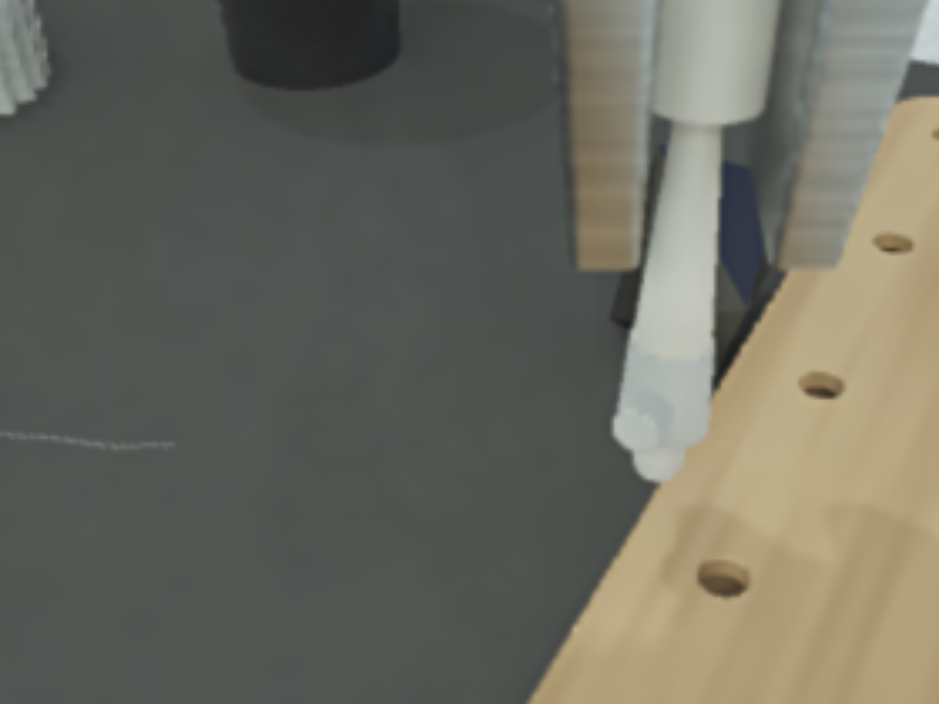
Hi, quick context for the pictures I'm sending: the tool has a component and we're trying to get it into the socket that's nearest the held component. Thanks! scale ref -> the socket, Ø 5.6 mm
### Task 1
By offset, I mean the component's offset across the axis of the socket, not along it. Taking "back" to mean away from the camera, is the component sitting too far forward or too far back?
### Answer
too far back
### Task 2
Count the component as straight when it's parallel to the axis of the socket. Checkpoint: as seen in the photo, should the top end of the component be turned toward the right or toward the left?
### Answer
left
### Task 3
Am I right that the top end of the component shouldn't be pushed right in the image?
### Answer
Yes
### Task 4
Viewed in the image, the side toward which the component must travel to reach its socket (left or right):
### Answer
Right
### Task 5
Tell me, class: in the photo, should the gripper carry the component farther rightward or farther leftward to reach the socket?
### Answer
It should carry it farther rightward.
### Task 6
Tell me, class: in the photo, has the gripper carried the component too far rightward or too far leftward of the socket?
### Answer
It has carried it too far leftward.
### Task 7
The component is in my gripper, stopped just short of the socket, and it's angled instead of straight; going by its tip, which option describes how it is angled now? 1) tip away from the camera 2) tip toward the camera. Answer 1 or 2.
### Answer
2
